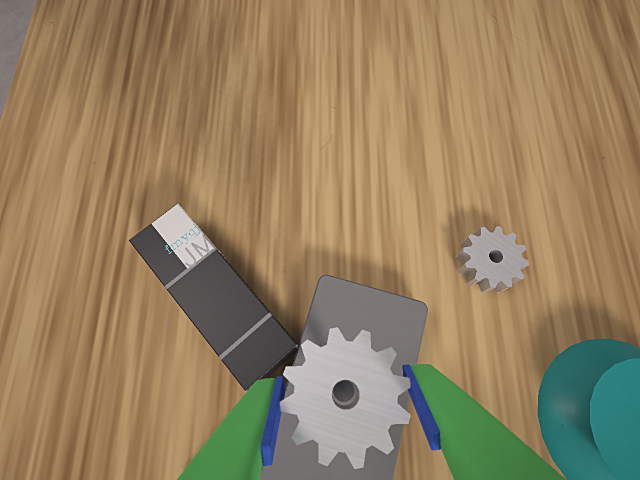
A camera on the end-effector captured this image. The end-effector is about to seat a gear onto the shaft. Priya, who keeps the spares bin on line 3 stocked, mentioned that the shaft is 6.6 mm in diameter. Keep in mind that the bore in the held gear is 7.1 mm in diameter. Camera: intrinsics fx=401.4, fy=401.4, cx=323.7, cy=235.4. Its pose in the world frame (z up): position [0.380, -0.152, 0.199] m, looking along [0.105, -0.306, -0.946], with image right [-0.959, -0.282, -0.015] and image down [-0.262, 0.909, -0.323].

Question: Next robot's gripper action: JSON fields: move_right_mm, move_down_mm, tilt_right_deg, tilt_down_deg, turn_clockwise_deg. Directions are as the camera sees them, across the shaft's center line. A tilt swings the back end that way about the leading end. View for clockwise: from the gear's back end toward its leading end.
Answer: {"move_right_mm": 0.2, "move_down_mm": -0.1, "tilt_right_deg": 0, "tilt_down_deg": 0, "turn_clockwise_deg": 0}
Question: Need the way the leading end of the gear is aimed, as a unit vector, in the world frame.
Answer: [0.00, 0.00, -1.00]
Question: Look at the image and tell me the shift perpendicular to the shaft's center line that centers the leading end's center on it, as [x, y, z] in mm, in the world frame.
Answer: [-0.2, -0.1, 0.0]
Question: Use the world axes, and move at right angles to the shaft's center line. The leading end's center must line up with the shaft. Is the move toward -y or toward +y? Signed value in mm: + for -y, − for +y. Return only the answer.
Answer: 0.1
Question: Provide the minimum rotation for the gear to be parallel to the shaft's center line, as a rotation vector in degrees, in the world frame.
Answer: [0, 0, 0]
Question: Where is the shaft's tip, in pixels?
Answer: (343, 390)
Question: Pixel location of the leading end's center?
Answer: (344, 391)
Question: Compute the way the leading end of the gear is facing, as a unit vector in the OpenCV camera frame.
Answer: [0.02, 0.32, 0.95]
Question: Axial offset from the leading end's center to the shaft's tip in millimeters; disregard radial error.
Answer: Unclear from nearly end-on: roughly 3 to 17 mm. A look from the side would help.
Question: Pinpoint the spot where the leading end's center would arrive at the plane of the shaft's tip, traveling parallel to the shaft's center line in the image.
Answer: (343, 390)
